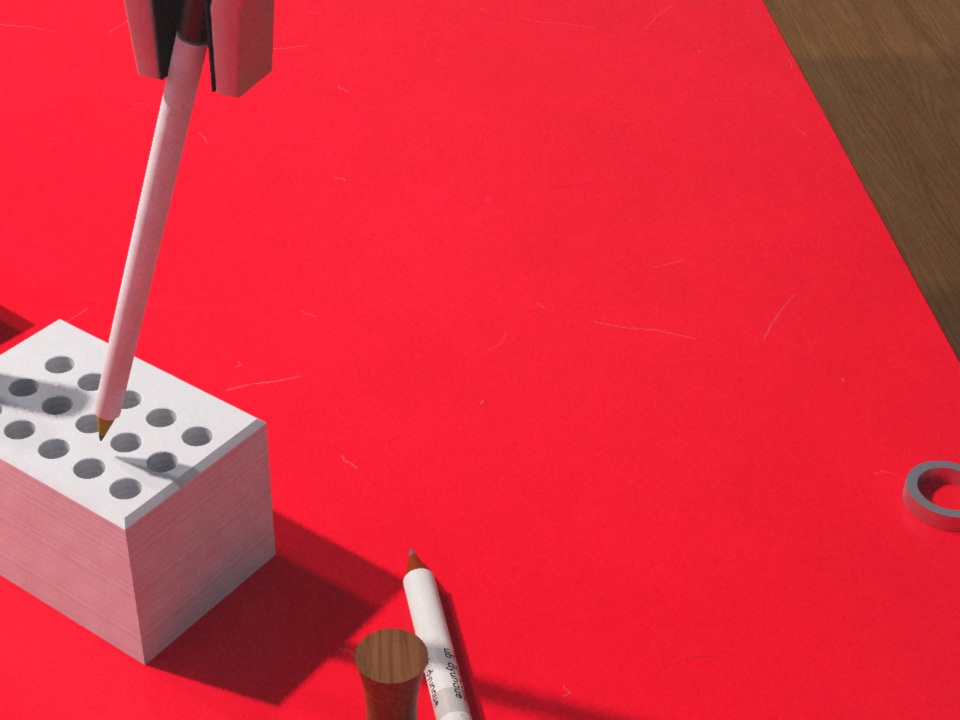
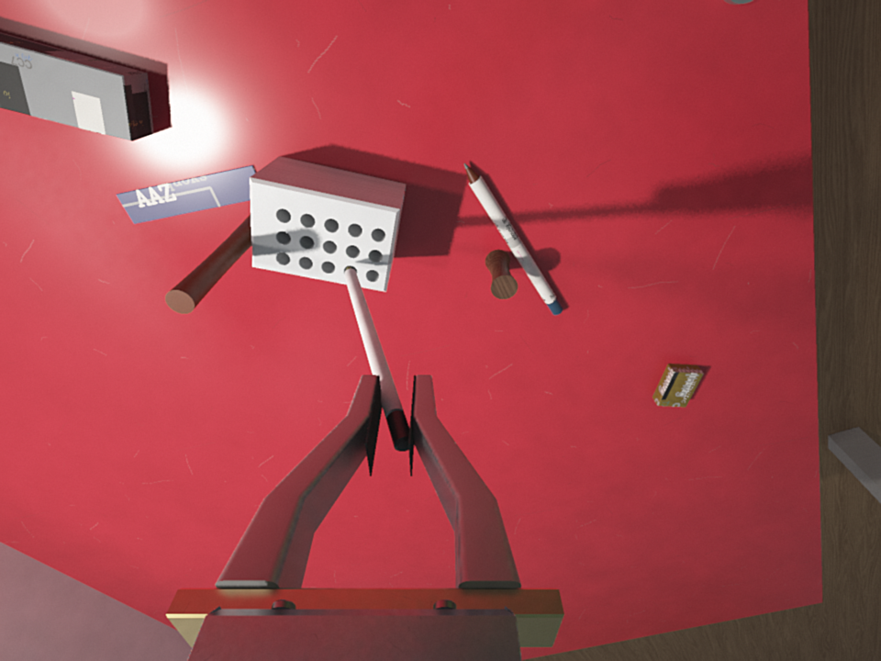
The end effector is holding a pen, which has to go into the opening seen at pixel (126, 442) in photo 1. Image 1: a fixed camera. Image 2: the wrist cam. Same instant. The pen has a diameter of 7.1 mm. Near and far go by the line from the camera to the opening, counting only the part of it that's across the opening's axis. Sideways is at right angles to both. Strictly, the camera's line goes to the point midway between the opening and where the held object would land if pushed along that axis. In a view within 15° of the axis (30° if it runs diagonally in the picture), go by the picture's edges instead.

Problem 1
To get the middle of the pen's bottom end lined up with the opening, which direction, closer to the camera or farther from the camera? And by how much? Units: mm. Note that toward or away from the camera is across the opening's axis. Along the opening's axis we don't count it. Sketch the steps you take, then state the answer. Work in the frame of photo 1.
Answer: Photo 1: leading end at (100, 440), opening at (126, 442)
Photo 2: leading end at (347, 265), opening at (353, 251)
Let g be the gap along the axis, d the offset away from photo 1's camera, and s the offset to the right in photo 1
s ≈ -6.8 mm
In photo 1 it looks 1.5 mm out along the axis: 0.78 g + 0.63 d + 0.01 s = 1.5
In photo 2 it looks 0.3 mm across the axis (right is positive): -0.91 d + 0.42 s = 0.3
Solving: g = 4.8 mm, d = -3.5 mm
Answer: farther, 3.5 mm
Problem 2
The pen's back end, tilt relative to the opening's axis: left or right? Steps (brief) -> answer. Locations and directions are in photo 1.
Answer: Leading end at (100, 440)
50 mm back along its center line: (130, 309)
If it were straight, that would be at (77, 289)
The difference has a component of 49.0 px right
At about 4.03 px/mm, that's 49.0 / 4.03 = 12.2 mm
Its back end leans asin(12.2 / 50) = 14° that way, so its leading end points left
Answer: right
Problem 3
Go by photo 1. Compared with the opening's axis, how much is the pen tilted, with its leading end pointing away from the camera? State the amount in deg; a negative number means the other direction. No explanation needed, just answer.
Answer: +11
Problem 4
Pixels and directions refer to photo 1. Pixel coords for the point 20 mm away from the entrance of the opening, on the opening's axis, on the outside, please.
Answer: (118, 385)
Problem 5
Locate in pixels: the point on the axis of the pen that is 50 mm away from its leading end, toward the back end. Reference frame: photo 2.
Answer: (360, 305)
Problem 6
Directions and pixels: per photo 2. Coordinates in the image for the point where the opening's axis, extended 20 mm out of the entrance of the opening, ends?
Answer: (347, 266)
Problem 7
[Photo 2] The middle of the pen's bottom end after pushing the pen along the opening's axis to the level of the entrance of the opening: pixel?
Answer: (349, 262)
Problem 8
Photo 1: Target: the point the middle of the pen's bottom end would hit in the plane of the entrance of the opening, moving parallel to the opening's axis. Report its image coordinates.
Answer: (102, 453)
